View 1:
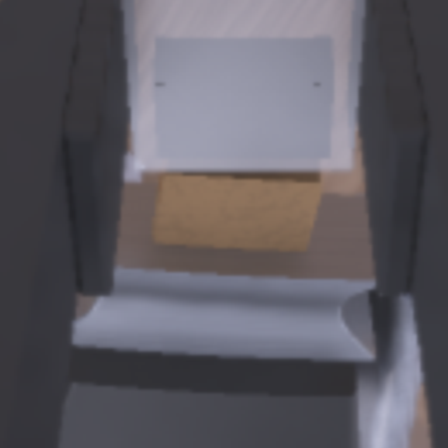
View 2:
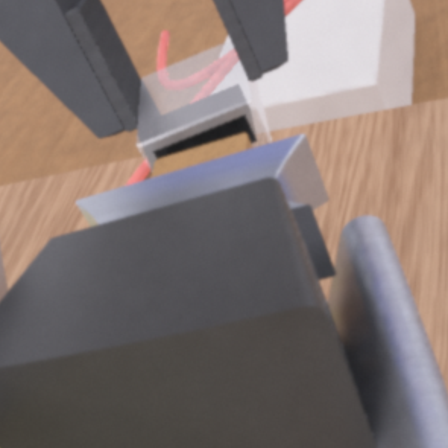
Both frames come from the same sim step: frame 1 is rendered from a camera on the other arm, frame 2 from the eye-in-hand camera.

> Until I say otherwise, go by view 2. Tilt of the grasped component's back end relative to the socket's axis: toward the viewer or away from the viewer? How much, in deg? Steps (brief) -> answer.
Leading end at (206, 157)
30 mm back along its center line: (184, 307)
If it were straight, that would be at (217, 301)
The difference has a component of 5.6 px away from the viewer
At about 6.58 px/mm, that's 5.6 / 6.58 = 0.9 mm
Its back end leans asin(0.9 / 30) = 2° that way, so its leading end points toward the viewer
Final answer: Away, 2°

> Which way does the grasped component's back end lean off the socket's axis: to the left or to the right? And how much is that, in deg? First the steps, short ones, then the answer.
Leading end at (206, 157)
30 mm back along its center line: (184, 307)
If it were straight, that would be at (217, 301)
The difference has a component of 33.6 px to the left
At about 9.06 px/mm, that's 33.6 / 9.06 = 3.7 mm
Its back end leans asin(3.7 / 30) = 7° that way, so its leading end points to the right
Final answer: Left, 7°

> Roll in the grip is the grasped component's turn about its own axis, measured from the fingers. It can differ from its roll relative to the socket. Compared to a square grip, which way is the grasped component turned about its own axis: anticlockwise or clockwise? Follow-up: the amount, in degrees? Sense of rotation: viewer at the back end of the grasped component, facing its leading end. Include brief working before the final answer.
Across its leading end, its midline runs from (163, 170) to (250, 144)
Square in the fingers, that would run from (159, 154) to (252, 161)
So it's rolled about 24° anticlockwise
Final answer: Anticlockwise, 24°

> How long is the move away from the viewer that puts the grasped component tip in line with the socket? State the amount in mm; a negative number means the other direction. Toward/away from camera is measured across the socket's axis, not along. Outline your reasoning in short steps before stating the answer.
View 2: leading end at (206, 157), socket at (205, 146)
View 1: leading end at (243, 162), socket at (243, 138)
Let g be the gap along the axis, d the offset away from view 2's camera, and s the offset to the right in view 2
s ≈ 0.0 mm
In view 2 it looks 1.7 mm out along the axis: 0.51 g + 0.86 d = 1.7
In view 1 it looks 2.3 mm out along the axis: 0.66 g - 0.7 d - 0.25 s = 2.3
Solving: g = 3.4 mm, d = -0.1 mm
Final answer: 0.1
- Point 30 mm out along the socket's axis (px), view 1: (243, 321)
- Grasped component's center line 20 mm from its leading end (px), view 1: (217, 287)
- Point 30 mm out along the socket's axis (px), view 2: (216, 281)
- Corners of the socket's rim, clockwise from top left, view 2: (152, 151), (245, 114), (257, 141), (166, 177)
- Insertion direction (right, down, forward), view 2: [0.00, -0.58, 0.82]
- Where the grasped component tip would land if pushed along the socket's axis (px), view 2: (205, 145)
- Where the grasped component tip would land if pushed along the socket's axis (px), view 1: (243, 138)
